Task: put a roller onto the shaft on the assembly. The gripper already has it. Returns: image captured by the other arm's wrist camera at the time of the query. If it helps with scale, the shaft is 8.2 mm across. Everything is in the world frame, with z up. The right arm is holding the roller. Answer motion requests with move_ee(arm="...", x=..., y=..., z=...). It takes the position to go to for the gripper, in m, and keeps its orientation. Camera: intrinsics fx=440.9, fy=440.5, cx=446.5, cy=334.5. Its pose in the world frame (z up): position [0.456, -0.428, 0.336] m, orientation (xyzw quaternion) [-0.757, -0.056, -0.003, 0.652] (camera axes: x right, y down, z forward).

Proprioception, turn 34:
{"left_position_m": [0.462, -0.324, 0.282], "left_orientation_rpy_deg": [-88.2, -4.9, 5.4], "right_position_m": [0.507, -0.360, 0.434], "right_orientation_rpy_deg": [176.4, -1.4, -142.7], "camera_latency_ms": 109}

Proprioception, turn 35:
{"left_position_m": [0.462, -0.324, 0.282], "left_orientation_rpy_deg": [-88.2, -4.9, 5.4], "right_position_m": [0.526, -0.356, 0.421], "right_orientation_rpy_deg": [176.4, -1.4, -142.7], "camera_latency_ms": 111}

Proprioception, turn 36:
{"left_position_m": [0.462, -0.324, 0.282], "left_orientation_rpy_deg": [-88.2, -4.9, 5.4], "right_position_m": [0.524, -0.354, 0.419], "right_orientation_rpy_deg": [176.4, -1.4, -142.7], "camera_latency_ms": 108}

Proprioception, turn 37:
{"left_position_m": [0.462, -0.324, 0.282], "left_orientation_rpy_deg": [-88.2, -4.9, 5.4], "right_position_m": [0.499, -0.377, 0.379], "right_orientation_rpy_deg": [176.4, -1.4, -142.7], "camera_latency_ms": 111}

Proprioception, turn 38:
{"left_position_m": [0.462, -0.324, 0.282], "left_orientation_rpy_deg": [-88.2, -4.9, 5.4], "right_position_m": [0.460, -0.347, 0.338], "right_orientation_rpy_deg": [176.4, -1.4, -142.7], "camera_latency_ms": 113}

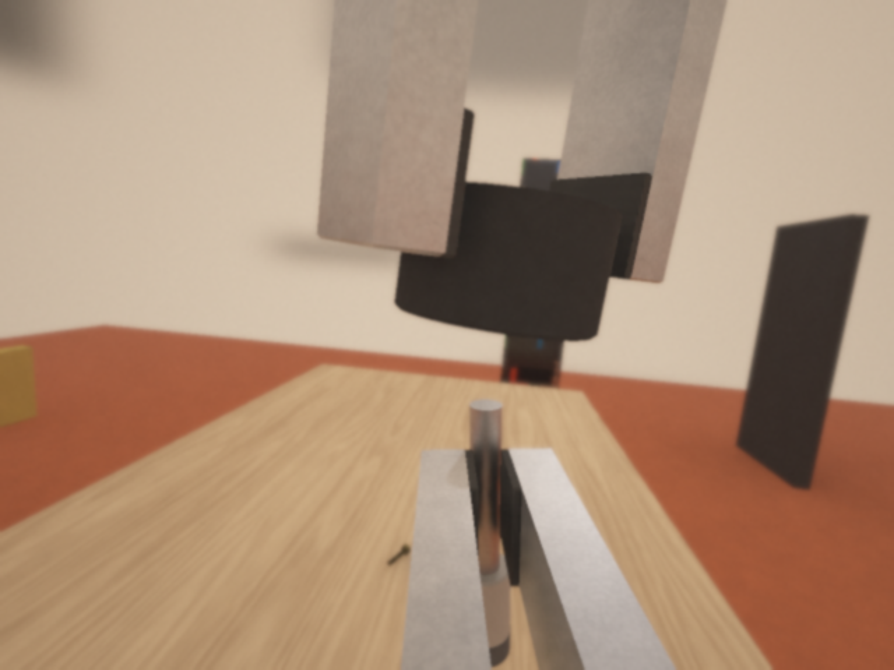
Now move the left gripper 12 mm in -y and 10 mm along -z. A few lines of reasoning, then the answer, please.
Now at [0.462, -0.324, 0.282]
Move by [0.000, -0.012, -0.010]
x: 0.462 + 0.000 = 0.462
y: -0.324 - 0.012 = -0.336
z: 0.282 - 0.010 = 0.272
Answer: move_ee(arm="left", x=0.462, y=-0.336, z=0.272)
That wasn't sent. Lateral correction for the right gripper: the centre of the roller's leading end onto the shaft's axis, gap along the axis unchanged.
move_ee(arm="right", x=0.459, y=-0.324, z=0.339)
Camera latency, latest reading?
113 ms
